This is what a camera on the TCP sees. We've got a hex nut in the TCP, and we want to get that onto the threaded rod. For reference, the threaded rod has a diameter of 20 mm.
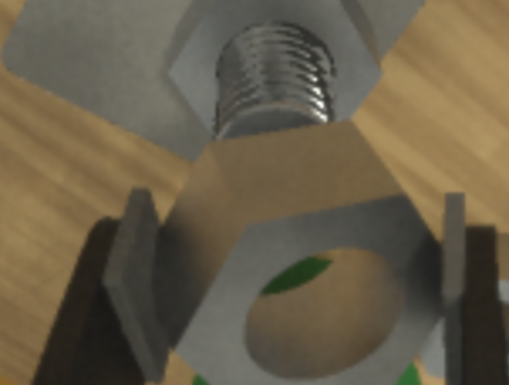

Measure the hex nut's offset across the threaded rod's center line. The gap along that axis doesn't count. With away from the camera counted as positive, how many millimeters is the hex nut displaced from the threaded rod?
-3.3 mm

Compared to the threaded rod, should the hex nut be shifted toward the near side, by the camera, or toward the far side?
Toward the far side, 3.3 mm.

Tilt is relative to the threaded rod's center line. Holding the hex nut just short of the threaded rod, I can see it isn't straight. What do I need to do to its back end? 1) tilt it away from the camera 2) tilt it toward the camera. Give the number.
1

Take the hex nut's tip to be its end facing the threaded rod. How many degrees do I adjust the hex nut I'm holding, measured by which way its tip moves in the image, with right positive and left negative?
17°

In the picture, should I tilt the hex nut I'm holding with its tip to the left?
No

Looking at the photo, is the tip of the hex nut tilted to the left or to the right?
To the left.
